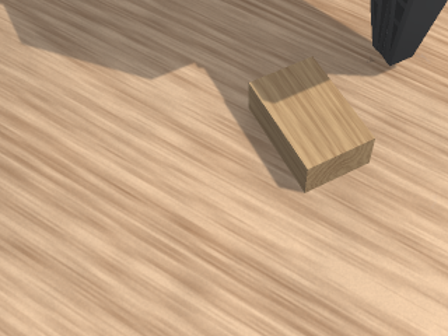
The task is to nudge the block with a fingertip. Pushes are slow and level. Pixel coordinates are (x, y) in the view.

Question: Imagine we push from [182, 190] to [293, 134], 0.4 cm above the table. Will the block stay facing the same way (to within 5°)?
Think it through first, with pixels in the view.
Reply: In the view, it goes mostly right.
The center of mass is at [308, 122]. Projected to the push's height, it's at [308, 127].
The push's line passes through the center of mass.
Pushing right, through the center of mass, slides it with almost no turn.
Answer: Yes
